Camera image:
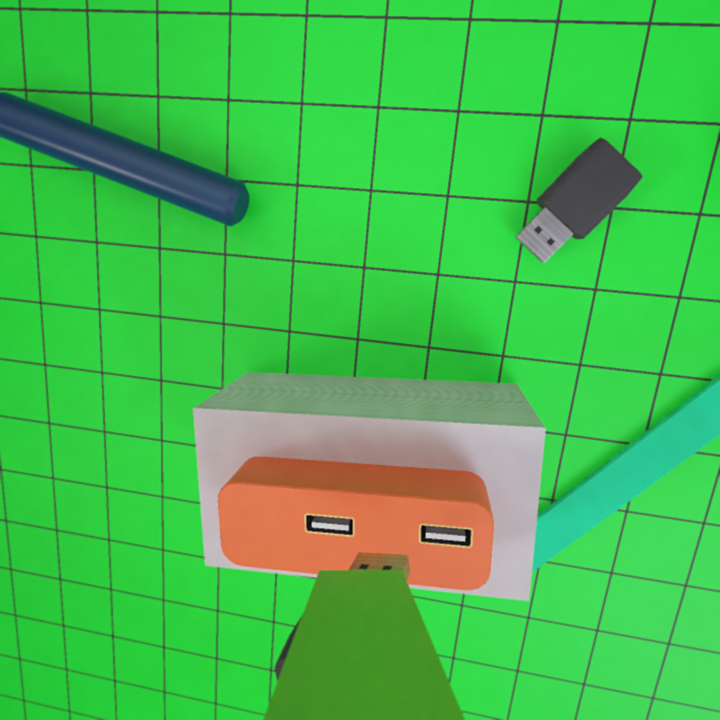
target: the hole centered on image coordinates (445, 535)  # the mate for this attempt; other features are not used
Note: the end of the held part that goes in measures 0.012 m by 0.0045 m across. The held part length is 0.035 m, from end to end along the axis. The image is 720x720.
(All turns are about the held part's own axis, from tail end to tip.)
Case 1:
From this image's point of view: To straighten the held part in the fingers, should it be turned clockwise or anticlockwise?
Clockwise
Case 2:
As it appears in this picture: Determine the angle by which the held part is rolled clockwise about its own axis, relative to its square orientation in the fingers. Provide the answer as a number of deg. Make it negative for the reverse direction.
-11
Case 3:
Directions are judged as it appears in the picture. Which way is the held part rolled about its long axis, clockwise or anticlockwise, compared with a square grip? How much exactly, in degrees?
Anticlockwise, 11 deg
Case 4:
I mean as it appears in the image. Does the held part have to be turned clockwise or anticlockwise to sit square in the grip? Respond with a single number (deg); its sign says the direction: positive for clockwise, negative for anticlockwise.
11
